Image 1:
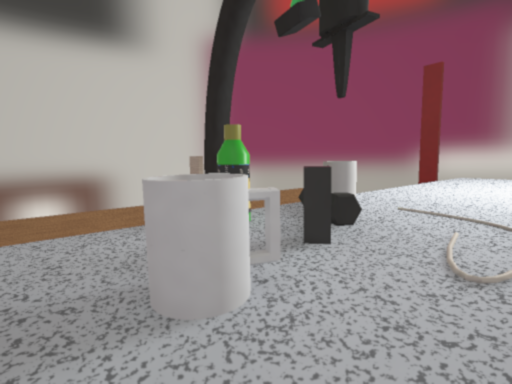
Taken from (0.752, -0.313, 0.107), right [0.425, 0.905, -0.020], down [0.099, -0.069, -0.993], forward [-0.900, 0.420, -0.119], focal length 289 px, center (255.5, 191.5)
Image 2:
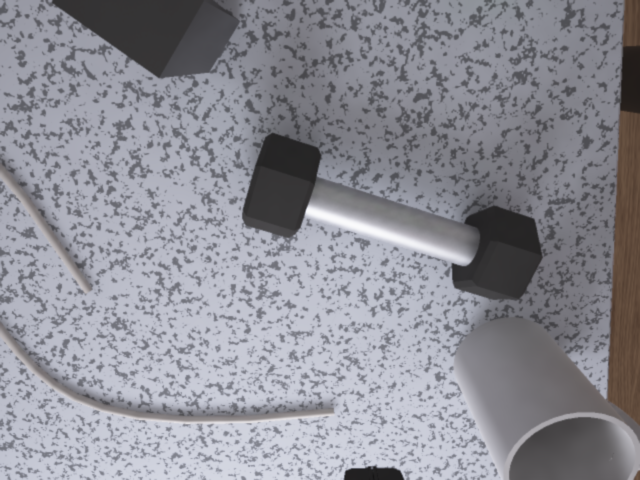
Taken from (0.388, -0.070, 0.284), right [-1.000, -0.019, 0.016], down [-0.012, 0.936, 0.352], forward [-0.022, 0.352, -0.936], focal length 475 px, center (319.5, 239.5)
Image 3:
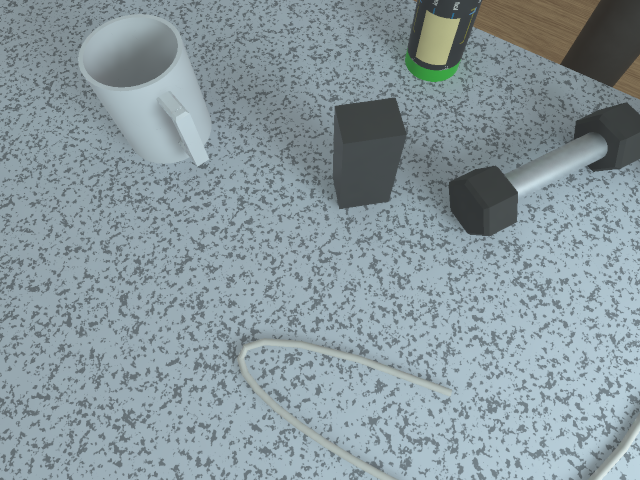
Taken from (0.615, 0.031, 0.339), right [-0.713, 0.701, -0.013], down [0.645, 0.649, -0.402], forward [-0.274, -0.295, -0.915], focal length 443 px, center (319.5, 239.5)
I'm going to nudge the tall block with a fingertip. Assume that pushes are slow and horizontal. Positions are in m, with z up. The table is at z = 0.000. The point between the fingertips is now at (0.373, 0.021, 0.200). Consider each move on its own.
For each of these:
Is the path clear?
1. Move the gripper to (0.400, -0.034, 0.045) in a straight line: Yes.
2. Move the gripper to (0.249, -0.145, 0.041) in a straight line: No.
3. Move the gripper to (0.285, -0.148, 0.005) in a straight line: No.
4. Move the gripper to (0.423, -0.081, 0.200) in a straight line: Yes.
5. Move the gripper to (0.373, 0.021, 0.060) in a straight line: Yes.
